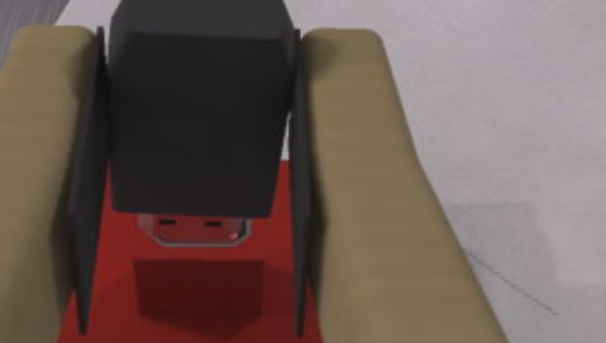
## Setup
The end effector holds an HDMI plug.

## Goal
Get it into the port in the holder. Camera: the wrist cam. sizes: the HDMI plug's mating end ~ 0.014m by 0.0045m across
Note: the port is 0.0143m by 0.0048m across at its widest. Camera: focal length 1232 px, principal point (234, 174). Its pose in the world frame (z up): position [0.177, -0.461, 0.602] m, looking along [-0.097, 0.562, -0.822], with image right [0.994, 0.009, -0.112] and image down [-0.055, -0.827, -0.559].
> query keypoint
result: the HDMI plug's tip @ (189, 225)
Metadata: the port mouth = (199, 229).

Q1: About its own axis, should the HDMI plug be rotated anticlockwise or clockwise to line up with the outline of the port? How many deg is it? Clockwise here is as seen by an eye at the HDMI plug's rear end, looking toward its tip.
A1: 0.0°
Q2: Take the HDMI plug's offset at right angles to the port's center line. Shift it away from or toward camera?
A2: Away
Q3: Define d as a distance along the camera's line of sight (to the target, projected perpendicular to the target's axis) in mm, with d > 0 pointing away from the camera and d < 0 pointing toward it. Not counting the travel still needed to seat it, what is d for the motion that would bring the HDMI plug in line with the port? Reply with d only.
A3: 6.1
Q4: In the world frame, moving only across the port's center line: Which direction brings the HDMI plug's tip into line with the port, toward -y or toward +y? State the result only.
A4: +y
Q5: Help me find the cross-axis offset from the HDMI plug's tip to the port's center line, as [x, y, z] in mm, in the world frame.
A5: [0.9, 6.2, -0.1]
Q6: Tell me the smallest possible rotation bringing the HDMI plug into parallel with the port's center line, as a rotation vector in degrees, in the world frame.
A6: [0, -3, 0]
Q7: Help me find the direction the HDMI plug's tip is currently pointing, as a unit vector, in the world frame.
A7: [-0.18, 0.00, -0.98]
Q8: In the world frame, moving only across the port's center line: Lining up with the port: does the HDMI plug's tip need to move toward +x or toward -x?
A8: +x
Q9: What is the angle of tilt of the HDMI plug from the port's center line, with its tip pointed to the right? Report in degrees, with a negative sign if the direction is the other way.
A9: -3.4
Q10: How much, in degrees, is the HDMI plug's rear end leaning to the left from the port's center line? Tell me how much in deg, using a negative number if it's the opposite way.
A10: -3.4
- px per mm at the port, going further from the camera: 5.8
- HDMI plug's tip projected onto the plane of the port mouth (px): (191, 266)
